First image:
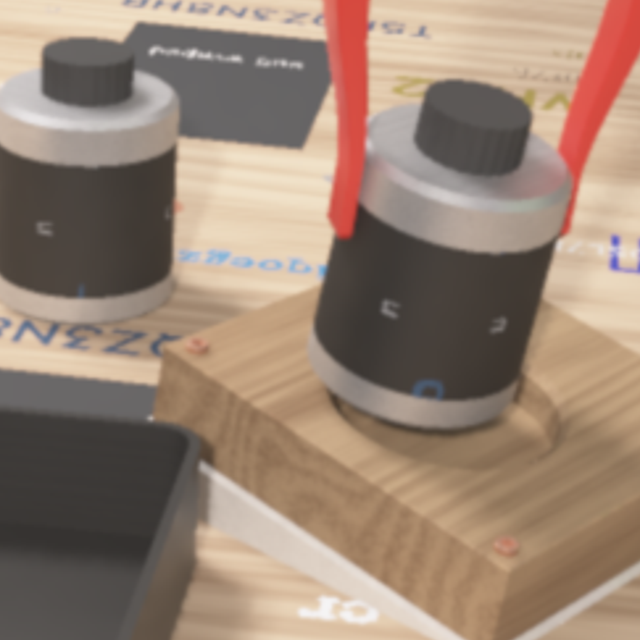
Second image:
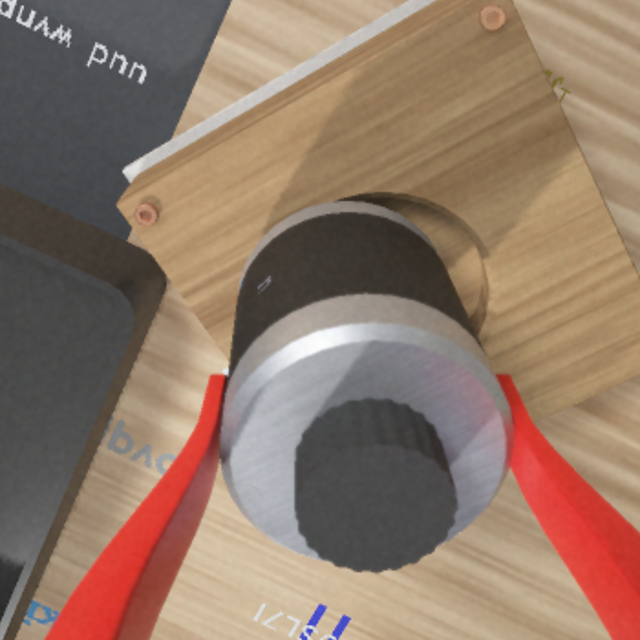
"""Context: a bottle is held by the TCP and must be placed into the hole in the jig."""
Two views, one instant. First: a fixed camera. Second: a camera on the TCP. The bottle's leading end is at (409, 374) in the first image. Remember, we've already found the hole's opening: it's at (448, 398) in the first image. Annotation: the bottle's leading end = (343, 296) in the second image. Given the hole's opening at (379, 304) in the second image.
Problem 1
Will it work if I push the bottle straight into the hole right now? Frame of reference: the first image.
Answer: Not yet. Move the bottle 10.3 mm right. Then push it straight in.
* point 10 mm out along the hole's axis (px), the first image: (456, 363)
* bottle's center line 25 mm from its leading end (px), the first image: (432, 285)
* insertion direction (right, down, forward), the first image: [-0.20, 0.87, 0.44]
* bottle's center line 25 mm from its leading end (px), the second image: (351, 349)
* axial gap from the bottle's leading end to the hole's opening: 4.2 mm
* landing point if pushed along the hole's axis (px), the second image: (342, 288)
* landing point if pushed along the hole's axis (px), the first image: (406, 388)
